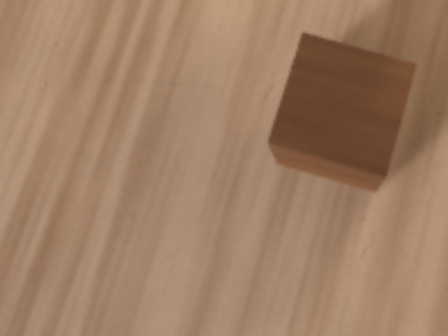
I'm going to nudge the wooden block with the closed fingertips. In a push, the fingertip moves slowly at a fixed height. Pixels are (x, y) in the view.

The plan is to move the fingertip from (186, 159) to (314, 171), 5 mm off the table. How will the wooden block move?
It slides, and turns counterclockwise by about 40° (seen from above).
